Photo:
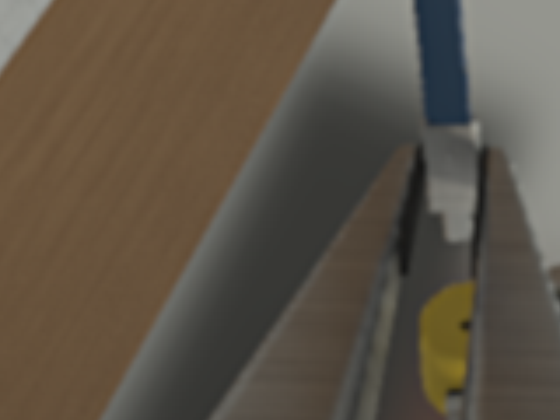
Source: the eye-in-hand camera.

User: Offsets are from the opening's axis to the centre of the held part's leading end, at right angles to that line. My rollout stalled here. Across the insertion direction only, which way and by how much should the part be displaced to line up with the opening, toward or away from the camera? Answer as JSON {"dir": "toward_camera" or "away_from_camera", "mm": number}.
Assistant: {"dir": "away_from_camera", "mm": 2.0}

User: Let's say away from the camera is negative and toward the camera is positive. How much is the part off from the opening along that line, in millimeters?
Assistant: +2.0 mm

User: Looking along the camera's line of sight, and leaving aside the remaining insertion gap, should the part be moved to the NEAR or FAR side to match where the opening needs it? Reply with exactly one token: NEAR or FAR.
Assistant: FAR

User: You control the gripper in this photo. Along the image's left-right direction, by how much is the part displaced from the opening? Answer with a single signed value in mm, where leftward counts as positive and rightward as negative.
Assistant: +2.3 mm

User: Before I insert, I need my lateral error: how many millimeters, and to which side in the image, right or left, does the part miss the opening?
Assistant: 2.3 mm, left

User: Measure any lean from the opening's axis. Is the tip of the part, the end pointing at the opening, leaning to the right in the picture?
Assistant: Yes
